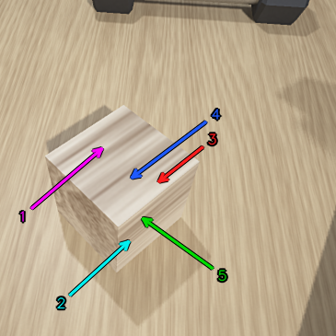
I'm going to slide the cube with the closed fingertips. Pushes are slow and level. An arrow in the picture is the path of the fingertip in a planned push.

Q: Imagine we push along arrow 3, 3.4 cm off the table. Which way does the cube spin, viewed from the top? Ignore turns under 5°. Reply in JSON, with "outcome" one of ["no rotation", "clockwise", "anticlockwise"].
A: {"outcome": "clockwise"}
